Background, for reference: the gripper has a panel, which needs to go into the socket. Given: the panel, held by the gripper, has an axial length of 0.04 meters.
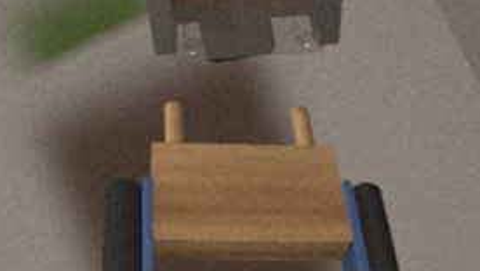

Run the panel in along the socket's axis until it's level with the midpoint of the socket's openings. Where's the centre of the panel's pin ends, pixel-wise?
(230, 39)
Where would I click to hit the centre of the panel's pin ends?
(236, 107)
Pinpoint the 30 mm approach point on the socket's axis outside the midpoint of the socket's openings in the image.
(260, 122)
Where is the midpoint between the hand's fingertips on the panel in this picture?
(246, 191)
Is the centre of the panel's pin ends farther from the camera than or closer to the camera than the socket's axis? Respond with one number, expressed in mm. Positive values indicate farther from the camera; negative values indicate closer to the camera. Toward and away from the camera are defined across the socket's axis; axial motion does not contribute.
-1.9
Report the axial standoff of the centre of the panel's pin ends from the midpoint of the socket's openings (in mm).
26.0
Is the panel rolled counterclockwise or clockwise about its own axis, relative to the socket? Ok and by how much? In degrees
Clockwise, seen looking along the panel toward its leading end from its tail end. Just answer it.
9° clockwise
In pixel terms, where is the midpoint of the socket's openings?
(249, 42)
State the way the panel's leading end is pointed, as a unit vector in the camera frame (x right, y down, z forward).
[0.00, -0.80, 0.60]
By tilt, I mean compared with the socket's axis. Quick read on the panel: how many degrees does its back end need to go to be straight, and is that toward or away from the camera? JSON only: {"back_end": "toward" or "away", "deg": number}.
{"back_end": "toward", "deg": 2}
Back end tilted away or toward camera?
away
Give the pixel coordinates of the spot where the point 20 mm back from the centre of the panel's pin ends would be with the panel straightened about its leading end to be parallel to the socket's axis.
(242, 172)
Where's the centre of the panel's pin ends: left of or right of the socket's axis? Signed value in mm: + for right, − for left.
-5.1
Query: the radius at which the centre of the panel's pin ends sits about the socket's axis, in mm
5.4
